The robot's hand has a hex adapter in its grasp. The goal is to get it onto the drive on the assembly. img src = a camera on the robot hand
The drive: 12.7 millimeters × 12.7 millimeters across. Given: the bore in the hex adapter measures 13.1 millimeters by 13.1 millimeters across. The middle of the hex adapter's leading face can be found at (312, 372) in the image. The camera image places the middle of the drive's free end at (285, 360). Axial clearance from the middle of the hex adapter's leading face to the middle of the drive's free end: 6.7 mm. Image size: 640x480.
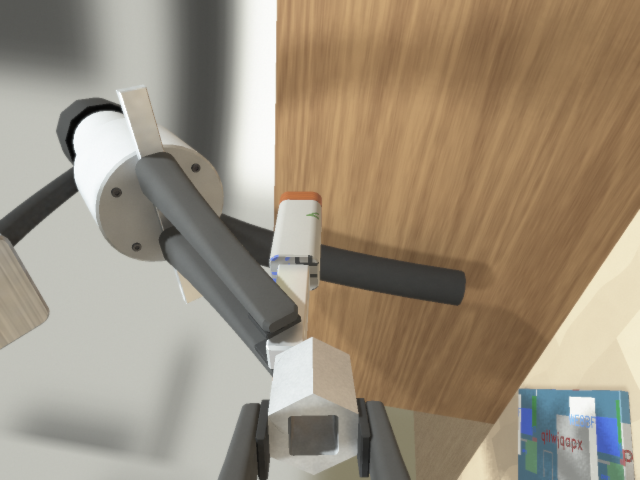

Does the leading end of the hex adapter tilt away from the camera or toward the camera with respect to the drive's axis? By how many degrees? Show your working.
If it were straight, the hex adapter would be seen about 56° from end-on
It's seen about 36° from end-on
Its rear end leans 56 - 36 = 20° toward the camera, so its leading end points away from the camera
Final answer: away, 20 deg
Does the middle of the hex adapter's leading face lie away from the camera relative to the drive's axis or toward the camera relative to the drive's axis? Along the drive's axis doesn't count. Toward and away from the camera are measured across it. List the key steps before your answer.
Leading end at (312, 372), drive at (285, 360)
Gap along the axis ≈ 6.7 mm
Pushed straight on, it lands at (313, 355)
Its miss has a component of 7.0 px toward the camera
Scale that way ≈ 1.8 px/mm
Offset = 7.0 / 1.8 = 3.9 mm
Final answer: toward
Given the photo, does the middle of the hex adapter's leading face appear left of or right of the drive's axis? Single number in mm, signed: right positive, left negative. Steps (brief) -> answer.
Leading end at (312, 372), drive at (285, 360)
Gap along the axis ≈ 6.7 mm
Pushed straight on, it lands at (313, 355)
Its miss has a component of 27.5 px right
Scale that way ≈ 2.99 px/mm
Offset = 27.5 / 2.99 = 9.2 mm
Final answer: 9.2
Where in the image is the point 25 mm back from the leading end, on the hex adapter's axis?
(313, 431)
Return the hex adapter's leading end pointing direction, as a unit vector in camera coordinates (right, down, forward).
[-0.02, -0.33, 0.94]
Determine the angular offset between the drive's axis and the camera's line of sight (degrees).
55 deg
